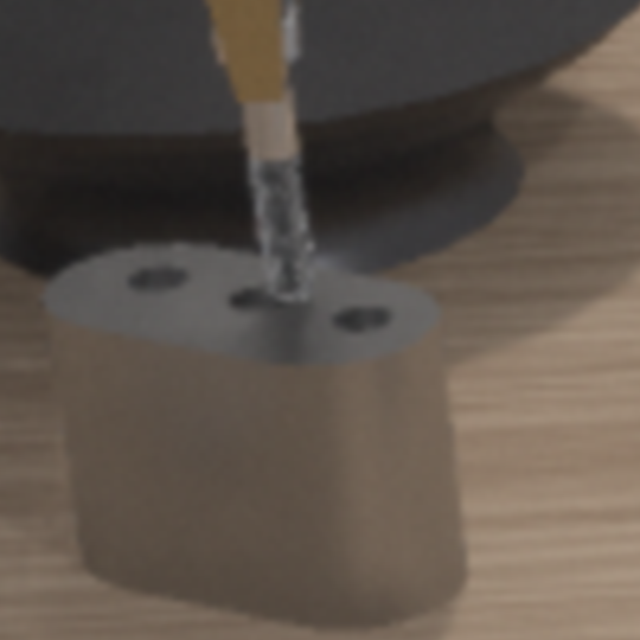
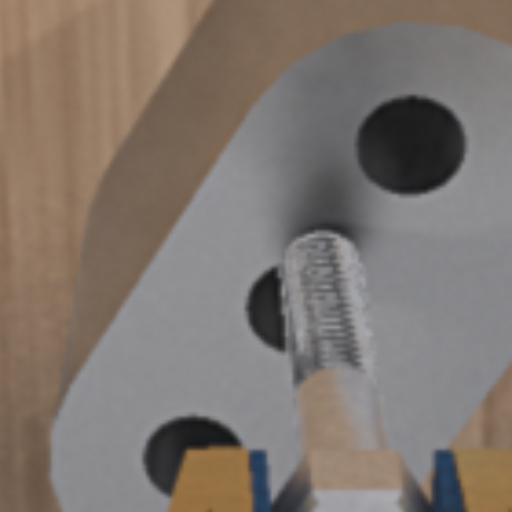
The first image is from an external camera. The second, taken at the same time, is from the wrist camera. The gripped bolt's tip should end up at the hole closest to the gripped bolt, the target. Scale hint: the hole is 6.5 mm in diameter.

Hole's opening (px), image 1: (259, 298)
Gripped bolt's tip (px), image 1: (291, 291)
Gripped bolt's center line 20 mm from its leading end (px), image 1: (268, 117)
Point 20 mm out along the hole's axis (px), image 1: (236, 120)
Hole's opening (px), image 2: (298, 308)
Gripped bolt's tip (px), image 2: (321, 267)
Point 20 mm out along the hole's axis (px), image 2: (294, 482)
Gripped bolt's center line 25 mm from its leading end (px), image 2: (347, 488)
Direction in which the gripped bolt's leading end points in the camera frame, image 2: [0.00, -0.52, 0.86]
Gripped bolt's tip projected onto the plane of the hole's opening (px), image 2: (321, 257)
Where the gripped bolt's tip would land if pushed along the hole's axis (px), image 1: (293, 302)

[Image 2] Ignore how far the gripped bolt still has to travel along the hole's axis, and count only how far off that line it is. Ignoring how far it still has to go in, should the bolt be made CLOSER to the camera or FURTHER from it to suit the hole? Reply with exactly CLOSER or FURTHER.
FURTHER

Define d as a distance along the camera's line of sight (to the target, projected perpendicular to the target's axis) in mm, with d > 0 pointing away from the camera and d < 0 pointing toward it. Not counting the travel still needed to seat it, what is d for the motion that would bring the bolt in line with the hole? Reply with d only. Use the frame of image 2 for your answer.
3.5

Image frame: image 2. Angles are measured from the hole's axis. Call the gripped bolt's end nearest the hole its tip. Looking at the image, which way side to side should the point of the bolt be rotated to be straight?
Right

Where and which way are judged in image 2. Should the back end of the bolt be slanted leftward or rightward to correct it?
It should be slanted leftward.

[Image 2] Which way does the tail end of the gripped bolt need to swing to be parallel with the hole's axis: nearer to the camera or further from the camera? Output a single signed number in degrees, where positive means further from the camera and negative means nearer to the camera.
0
